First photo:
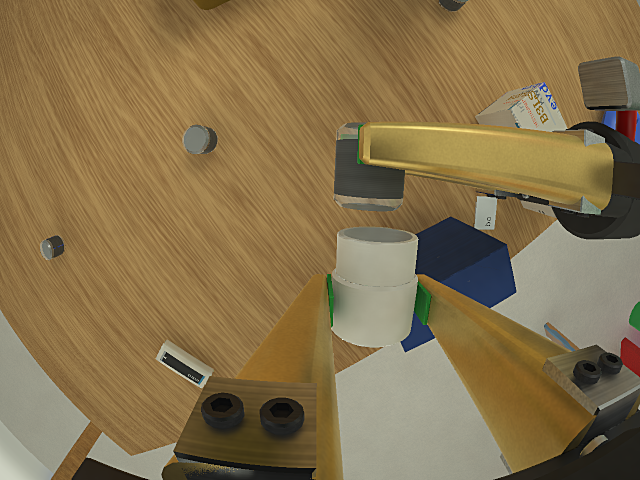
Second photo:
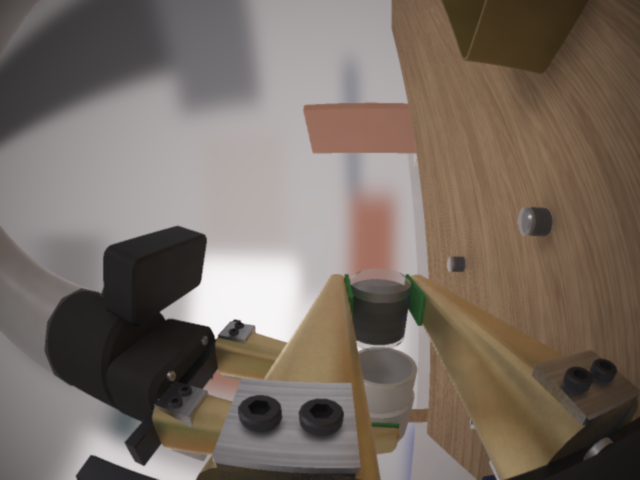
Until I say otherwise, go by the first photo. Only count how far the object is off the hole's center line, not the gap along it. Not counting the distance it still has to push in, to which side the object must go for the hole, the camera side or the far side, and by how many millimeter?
To the far side, 5 mm.
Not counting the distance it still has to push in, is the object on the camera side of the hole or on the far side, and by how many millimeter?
On the camera side, 5 mm.
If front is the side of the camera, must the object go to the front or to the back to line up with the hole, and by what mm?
To the back, 5 mm.
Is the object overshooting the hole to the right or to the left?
left
